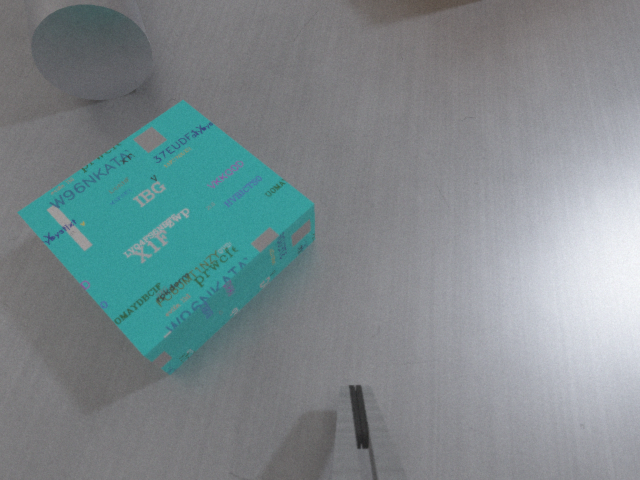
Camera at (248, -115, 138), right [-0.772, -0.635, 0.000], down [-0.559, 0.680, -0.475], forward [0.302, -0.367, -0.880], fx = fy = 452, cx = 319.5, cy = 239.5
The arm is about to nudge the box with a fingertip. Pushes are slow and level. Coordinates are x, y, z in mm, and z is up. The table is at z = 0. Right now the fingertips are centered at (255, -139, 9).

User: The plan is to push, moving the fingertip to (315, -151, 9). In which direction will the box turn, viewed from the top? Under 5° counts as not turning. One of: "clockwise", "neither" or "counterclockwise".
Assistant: counterclockwise

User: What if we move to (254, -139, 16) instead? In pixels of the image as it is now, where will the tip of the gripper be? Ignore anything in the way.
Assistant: (360, 390)
